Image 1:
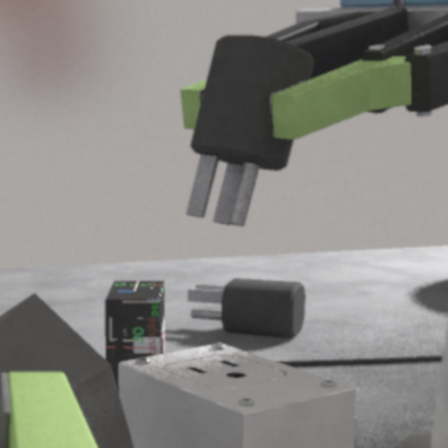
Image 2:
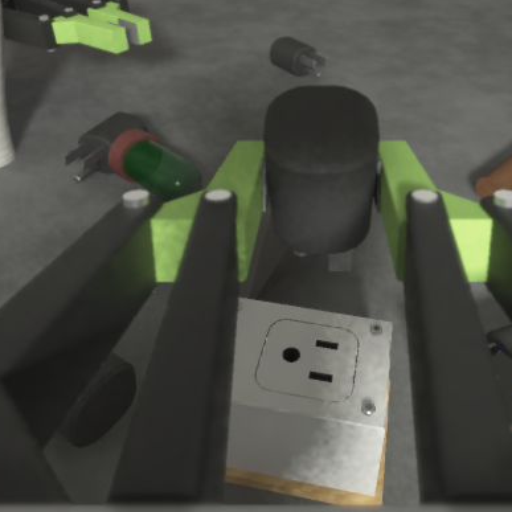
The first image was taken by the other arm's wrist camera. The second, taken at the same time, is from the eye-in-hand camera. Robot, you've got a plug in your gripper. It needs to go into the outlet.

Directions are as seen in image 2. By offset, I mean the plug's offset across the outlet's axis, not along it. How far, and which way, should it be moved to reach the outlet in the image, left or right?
2.0 mm left

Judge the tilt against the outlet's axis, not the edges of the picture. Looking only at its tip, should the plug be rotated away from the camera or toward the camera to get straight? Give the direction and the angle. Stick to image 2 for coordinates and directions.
Toward the camera, 17°

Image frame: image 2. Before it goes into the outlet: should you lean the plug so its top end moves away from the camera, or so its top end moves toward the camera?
away

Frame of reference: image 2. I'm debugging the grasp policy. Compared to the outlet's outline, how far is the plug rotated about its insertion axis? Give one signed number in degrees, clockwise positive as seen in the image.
-10°

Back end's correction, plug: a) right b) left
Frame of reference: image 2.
a
